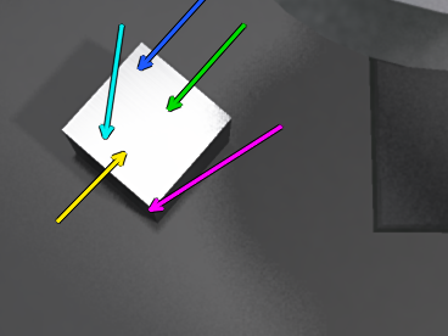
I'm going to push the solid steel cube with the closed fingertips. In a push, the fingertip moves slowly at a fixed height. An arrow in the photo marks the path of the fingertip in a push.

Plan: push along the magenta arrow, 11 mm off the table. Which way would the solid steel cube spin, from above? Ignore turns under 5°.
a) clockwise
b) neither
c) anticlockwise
a
